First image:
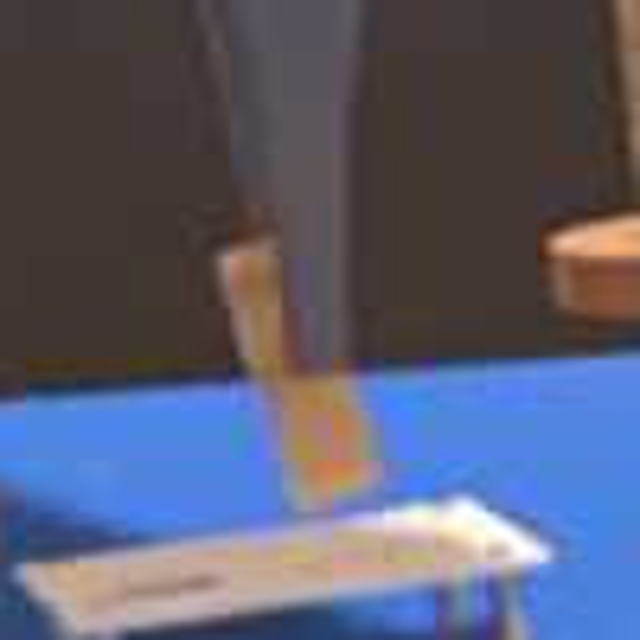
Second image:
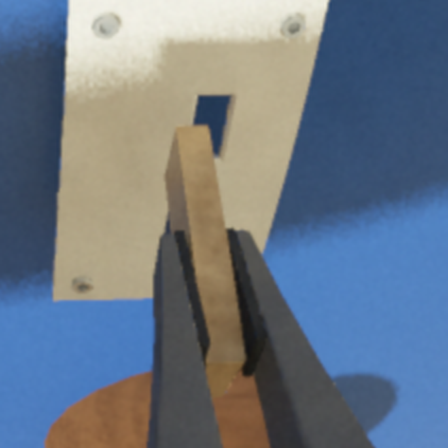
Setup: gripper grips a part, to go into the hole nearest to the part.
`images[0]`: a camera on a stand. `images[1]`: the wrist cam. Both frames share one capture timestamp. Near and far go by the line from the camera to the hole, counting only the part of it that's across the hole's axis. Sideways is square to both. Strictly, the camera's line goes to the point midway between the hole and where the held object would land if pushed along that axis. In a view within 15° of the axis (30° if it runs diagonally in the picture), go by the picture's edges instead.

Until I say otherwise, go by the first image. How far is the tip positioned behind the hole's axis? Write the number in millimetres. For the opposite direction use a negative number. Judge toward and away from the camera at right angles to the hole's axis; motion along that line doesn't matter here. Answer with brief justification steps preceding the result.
The first image: tip at (340, 498), hole at (343, 558)
The second image: tip at (185, 150), hole at (209, 130)
Let g be the gap along the axis, d the offset away from the first image's camera, and s the offset to the right in the first image
s ≈ 0.3 mm
In the first image it looks 8.8 mm out along the axis: 0.97 g + 0.23 d = 8.8
In the second image it looks -4.7 mm across the axis (right is positive): -0.79 d + 0.61 s = -4.7
Solving: g = 7.6 mm, d = 6.2 mm
So: 6.2
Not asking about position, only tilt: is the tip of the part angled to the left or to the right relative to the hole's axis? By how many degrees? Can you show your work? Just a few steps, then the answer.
Tip at (340, 498)
30 mm back along its center line: (277, 304)
If it were straight, that would be at (322, 294)
The difference has a component of 44.9 px to the left
At about 6.96 px/mm, that's 44.9 / 6.96 = 6.5 mm
Its back end leans asin(6.5 / 30) = 13° that way, so its tip points to the right
So: Right, 13°
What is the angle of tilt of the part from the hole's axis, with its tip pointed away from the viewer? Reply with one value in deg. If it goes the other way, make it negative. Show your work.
If it were straight, the part would be seen about 78° from end-on
It's seen about 77° from end-on
Its back end leans 78 - 77 = 1° toward the viewer, so its tip points away from the viewer
So: 1
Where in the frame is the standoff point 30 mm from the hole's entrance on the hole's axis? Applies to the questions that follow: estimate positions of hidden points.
(325, 354)
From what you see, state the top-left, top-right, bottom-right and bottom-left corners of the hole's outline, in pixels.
(292, 561), (383, 547), (395, 555), (303, 569)
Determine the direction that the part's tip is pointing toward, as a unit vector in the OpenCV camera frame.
[0.30, 0.93, 0.23]
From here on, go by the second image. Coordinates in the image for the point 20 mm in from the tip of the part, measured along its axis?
(200, 258)
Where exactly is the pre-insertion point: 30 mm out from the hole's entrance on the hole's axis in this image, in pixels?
(252, 258)
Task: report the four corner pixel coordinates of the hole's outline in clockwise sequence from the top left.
(198, 97), (233, 96), (220, 160), (186, 161)
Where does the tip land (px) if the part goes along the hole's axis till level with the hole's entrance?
(177, 122)
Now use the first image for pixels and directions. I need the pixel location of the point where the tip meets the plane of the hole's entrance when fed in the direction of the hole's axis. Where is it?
(344, 548)
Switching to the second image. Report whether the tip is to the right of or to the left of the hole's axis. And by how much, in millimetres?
Left, 4.8 mm
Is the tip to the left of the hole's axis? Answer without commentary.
Yes
